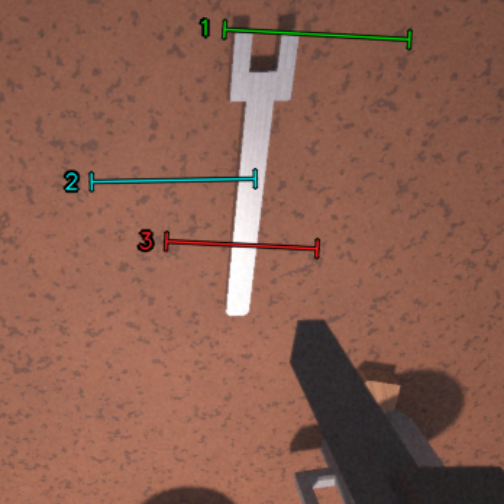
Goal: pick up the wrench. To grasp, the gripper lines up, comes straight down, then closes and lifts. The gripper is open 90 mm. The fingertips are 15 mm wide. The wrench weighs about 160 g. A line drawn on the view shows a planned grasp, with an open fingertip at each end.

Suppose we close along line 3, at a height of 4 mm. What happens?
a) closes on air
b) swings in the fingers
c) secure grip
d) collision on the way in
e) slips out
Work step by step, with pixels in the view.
Open fingertips: (166, 241) and (317, 248)
Way in: clear.
The fingers overlap it by 4 mm from their tips.
Width at the pads: 14 mm
Once gripped, the pads press on it head-on.
Weight: about 160 g
Center of mass: (249, 179), 41 mm horizontally from the middle of where it's gripped
The pads can hold that.
Answer: c
